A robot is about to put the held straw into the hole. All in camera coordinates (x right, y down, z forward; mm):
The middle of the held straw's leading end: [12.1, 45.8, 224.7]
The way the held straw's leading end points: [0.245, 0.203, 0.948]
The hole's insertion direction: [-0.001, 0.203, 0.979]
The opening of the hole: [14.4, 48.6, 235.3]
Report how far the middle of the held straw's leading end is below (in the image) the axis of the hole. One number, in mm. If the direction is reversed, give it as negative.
-1
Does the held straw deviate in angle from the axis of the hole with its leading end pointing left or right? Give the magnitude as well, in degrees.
14.2° right
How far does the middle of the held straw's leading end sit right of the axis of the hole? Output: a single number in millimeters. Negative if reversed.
-2
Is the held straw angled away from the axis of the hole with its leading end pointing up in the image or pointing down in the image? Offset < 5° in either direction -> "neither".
neither
